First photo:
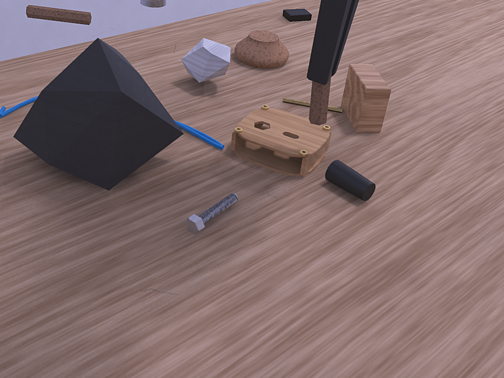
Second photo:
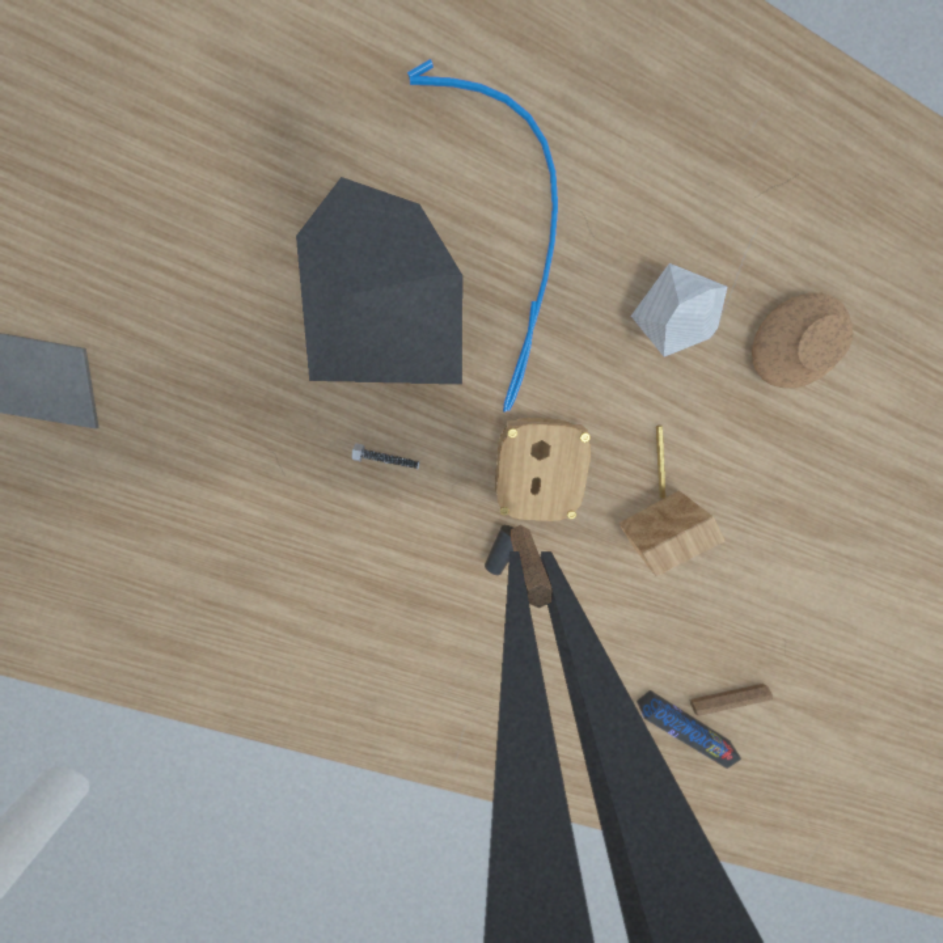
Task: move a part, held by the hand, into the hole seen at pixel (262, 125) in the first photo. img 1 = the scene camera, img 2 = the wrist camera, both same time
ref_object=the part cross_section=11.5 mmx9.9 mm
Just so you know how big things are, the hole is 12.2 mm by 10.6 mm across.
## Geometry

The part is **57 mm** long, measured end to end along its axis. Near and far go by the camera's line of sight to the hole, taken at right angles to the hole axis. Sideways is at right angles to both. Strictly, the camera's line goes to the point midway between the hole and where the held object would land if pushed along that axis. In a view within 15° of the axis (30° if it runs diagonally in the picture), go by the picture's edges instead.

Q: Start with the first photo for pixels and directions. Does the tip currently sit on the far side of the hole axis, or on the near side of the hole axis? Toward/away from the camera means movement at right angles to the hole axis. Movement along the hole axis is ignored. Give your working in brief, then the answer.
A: The first photo: tip at (317, 121), hole at (262, 125)
The second photo: tip at (520, 534), hole at (540, 450)
Let g be the gap along the axis, d the offset away from the first photo's camera, and s the offset to the right in the first photo
s ≈ 35.0 mm
In the first photo it looks 6.7 mm out along the axis: 0.87 g + 0.49 d - 0.02 s = 6.7
In the second photo it looks -31.9 mm across the axis (right is positive): 0.96 d - 0.27 s = -31.9
Solving: g = 21.7 mm, d = -23.4 mm
=> Near side

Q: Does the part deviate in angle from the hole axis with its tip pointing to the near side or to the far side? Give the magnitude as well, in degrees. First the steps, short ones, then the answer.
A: Tip at (317, 121)
20 mm back along its center line: (320, 91)
If it were straight, that would be at (322, 92)
The difference has a component of 0.4 px to the far side
At about 0.73 px/mm, that's 0.4 / 0.73 = 0.5 mm
Its rear end leans asin(0.5 / 20) = 1° that way, so its tip points to the near side
=> Near side, 1 deg

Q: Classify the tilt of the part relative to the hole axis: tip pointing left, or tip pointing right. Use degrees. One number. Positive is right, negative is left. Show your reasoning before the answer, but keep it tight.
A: Tip at (317, 121)
20 mm back along its center line: (320, 91)
If it were straight, that would be at (322, 92)
The difference has a component of 2.5 px left
At about 1.66 px/mm, that's 2.5 / 1.66 = 1.5 mm
Its rear end leans asin(1.5 / 20) = 4° that way, so its tip points right
=> +4
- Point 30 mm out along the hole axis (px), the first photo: (267, 85)
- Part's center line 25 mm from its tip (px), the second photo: (527, 556)
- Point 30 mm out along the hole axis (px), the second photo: (551, 469)
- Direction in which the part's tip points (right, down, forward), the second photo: [-0.01, -0.27, 0.96]
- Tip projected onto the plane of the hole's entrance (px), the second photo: (515, 515)
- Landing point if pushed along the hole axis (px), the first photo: (311, 151)

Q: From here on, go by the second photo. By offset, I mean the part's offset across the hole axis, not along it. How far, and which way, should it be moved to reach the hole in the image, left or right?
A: 26.5 mm right

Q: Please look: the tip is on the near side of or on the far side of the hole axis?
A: Far side

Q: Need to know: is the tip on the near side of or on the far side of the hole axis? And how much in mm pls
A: Far side, 32.6 mm

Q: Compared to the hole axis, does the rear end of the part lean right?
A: Yes

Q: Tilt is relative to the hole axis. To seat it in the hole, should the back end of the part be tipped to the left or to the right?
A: left
